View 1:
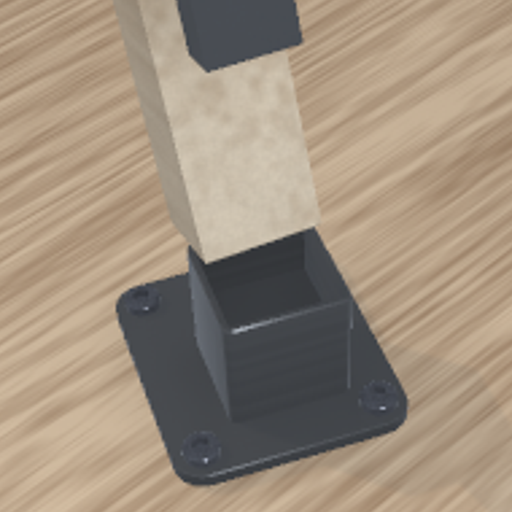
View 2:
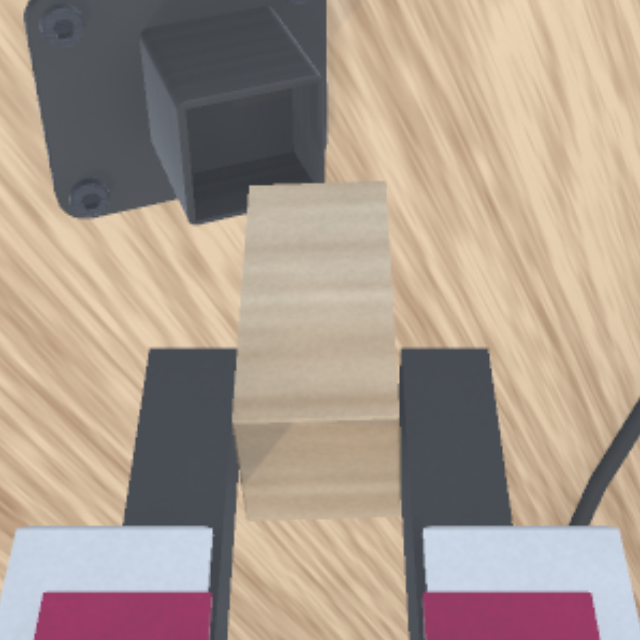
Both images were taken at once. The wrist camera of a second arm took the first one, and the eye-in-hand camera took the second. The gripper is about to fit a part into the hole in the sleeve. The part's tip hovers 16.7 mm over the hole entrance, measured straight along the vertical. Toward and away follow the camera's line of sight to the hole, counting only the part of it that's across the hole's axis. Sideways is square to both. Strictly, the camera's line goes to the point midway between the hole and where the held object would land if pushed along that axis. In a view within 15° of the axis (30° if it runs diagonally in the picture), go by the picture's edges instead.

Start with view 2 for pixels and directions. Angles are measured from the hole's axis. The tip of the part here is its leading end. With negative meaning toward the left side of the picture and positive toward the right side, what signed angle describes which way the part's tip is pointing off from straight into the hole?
+20.3°
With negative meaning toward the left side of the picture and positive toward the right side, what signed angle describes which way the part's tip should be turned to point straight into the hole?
-20.3°
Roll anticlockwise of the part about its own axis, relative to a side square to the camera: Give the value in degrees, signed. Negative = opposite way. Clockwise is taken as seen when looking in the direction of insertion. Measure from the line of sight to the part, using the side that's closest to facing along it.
3.2
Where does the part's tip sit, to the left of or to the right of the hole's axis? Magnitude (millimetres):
Right, 2.4 mm
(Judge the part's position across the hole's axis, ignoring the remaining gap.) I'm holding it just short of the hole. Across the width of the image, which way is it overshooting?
To the right.
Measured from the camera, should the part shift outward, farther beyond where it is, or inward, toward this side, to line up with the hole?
Inward
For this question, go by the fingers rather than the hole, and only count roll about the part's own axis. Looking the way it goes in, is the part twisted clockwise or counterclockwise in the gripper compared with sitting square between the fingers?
It's twisted counterclockwise in the gripper.
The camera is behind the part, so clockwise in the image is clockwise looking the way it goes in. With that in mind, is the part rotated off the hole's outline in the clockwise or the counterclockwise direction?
It's rotated off in the counterclockwise direction.
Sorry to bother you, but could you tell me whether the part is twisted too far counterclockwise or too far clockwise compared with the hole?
Counterclockwise
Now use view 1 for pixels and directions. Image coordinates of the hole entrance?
[267, 270]
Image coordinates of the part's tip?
[244, 224]
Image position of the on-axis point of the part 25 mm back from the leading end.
[210, 78]
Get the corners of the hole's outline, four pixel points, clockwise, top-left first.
[192, 246], [303, 217], [345, 295], [228, 327]
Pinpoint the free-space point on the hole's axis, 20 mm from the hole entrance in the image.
[263, 183]
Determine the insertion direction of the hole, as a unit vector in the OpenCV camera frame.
[0.05, 0.65, 0.76]
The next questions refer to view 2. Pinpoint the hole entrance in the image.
[255, 152]
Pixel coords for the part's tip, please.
[320, 232]
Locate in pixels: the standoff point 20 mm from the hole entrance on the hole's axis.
[298, 226]
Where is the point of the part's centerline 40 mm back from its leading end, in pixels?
[319, 448]
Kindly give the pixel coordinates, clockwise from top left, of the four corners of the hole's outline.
[185, 109], [317, 82], [319, 192], [195, 221]
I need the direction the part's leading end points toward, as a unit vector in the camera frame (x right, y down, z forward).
[0.00, -0.64, 0.77]
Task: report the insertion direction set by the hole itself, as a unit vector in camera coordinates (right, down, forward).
[-0.35, -0.55, 0.76]
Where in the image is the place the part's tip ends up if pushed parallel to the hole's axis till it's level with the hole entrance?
[284, 172]
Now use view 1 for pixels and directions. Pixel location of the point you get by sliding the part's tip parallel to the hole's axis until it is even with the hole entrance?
[249, 295]
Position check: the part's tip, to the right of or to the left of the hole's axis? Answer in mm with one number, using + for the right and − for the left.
-3.4
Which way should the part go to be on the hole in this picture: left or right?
right
